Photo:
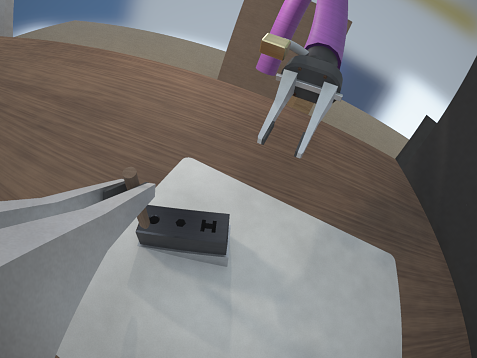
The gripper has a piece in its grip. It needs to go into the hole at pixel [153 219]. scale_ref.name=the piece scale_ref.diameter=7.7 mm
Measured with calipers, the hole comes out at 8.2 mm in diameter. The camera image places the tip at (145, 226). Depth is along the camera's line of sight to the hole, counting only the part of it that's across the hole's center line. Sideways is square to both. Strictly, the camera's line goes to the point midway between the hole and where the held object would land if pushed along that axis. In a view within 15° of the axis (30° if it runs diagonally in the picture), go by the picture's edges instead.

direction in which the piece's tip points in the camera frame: [-0.17, 0.63, 0.76]
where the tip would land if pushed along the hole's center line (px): (147, 232)
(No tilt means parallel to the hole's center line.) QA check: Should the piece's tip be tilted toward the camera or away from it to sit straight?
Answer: The tip should be tilted 10° toward the camera.
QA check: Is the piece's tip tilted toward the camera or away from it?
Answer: The tip is tilted 10° away from the camera.
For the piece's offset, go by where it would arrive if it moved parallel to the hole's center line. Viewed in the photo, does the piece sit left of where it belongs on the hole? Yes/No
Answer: Yes
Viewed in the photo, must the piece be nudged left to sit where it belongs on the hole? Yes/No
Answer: No
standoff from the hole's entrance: 7.3 mm
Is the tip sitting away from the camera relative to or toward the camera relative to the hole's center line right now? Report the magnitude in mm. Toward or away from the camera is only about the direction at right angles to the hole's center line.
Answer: toward, 10.0 mm
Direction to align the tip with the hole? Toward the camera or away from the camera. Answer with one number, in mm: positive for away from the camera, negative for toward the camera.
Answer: 10.0
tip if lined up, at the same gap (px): (152, 213)
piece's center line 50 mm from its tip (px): (132, 182)
